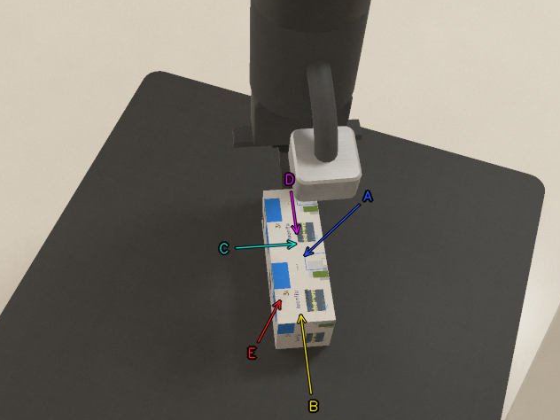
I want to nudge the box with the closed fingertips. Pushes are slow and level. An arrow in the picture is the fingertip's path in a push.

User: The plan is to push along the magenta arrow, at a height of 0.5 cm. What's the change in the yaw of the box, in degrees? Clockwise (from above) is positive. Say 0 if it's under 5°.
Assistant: 0
